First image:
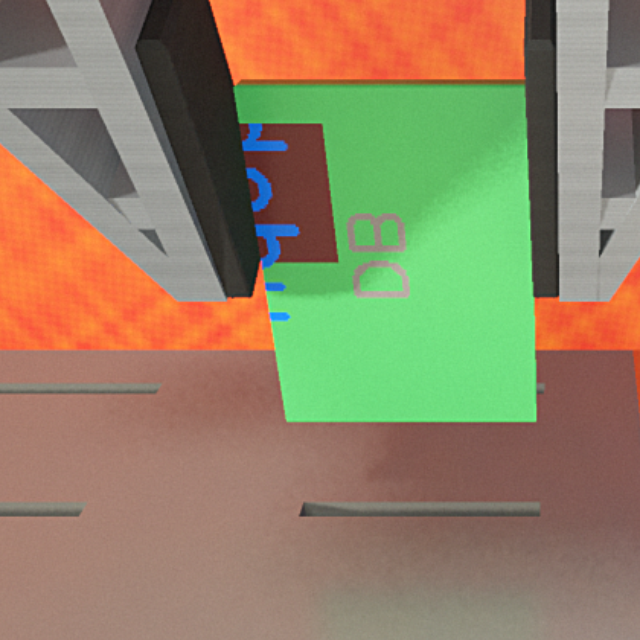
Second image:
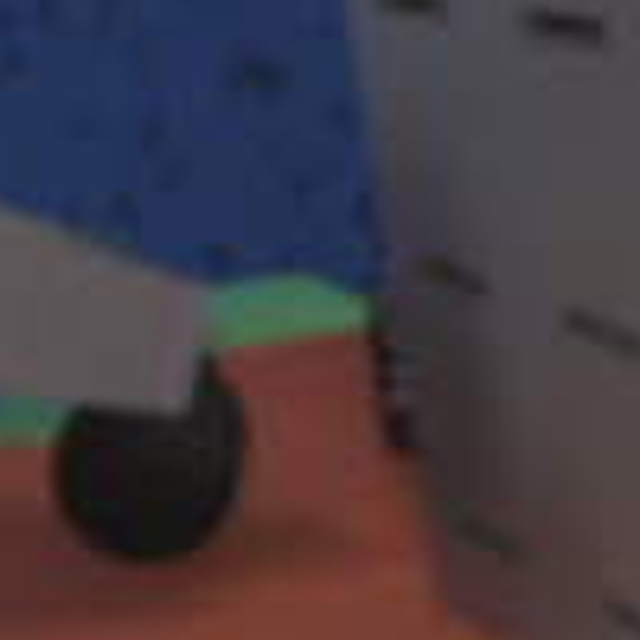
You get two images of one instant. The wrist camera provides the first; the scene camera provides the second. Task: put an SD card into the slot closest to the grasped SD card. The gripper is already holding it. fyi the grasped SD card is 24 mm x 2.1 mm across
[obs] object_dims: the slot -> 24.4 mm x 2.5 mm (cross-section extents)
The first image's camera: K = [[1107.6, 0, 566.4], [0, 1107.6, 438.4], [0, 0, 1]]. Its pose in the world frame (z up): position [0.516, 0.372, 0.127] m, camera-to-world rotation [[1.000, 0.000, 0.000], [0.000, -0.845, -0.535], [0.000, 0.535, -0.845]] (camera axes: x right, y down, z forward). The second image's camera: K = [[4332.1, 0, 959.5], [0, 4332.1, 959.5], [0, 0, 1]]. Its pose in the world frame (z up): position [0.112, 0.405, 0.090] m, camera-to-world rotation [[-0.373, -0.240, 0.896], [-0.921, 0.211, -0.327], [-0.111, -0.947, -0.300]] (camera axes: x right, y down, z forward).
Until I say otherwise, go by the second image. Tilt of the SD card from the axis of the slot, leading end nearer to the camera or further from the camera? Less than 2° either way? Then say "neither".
neither
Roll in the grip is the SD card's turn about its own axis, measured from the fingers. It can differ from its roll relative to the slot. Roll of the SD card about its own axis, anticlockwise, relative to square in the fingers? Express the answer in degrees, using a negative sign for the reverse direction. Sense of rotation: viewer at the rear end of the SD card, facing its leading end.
0.0
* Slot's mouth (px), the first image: (420, 509)
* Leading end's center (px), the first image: (412, 417)
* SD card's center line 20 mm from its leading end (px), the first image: (395, 221)
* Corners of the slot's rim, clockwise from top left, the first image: (303, 502), (540, 502), (540, 516), (298, 516)
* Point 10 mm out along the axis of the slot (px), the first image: (413, 425)
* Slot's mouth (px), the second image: (451, 278)
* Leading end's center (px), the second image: (335, 298)
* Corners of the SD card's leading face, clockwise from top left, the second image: (302, 273), (366, 300), (370, 324), (305, 296)
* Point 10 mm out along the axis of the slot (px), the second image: (345, 296)
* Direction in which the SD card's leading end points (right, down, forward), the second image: [0.92, -0.21, 0.33]
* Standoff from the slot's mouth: 11 mm
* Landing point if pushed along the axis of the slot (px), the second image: (451, 278)
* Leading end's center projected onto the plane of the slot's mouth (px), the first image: (420, 509)
